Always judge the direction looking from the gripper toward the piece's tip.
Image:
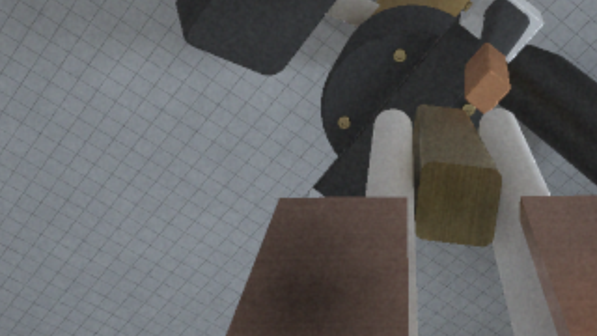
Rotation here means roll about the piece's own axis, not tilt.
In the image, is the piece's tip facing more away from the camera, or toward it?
away

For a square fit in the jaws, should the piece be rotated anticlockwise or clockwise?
anticlockwise
